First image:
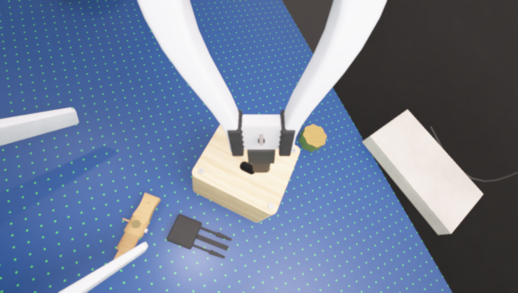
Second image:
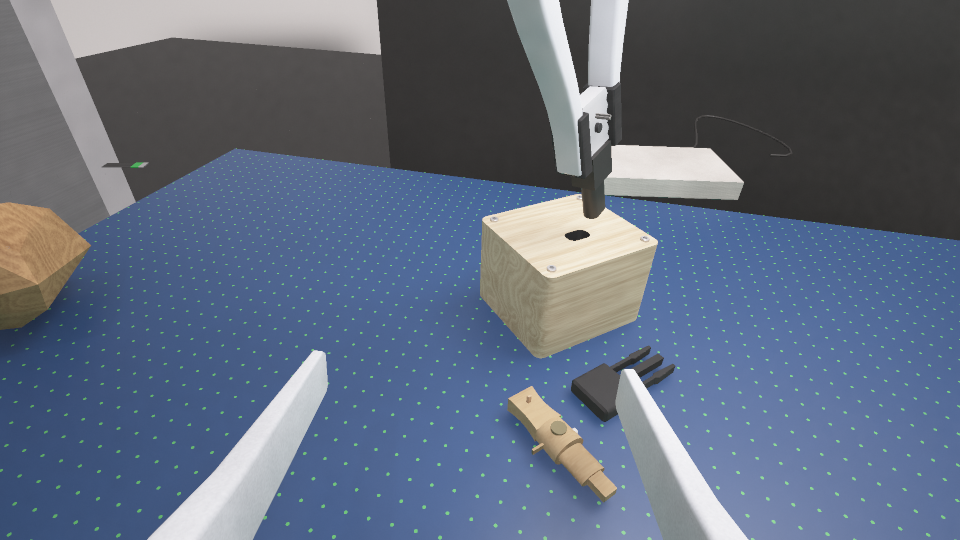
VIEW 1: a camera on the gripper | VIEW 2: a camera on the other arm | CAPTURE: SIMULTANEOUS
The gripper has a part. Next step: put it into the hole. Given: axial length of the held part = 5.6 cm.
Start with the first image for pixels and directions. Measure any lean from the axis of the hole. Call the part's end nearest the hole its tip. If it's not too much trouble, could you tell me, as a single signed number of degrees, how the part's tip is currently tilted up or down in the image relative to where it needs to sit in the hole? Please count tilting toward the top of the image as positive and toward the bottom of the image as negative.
-7°
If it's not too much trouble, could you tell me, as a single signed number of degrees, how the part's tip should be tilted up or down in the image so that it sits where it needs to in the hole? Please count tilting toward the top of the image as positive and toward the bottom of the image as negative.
+7°
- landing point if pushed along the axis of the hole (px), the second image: x=590, y=231
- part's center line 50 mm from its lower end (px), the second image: x=587, y=111
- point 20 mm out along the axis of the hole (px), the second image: x=583, y=197
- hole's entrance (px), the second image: x=577, y=235
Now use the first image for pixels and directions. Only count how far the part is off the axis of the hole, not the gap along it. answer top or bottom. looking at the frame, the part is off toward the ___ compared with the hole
bottom
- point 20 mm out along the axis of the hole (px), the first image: x=253, y=158
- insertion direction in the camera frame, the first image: [-0.23, 0.39, 0.89]
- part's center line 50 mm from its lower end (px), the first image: x=261, y=127
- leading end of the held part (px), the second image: x=594, y=211
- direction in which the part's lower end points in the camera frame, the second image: [0.21, 0.73, 0.65]
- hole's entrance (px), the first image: x=247, y=167
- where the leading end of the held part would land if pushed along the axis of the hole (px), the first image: x=257, y=173
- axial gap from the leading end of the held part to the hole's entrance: 10.9 mm
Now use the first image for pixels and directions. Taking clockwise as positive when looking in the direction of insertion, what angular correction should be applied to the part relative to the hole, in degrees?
23°
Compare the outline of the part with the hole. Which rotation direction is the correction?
Clockwise
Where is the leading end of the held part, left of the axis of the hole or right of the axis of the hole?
right
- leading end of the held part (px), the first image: x=261, y=168
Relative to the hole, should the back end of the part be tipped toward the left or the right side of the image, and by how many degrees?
Toward the right side, 13 degrees
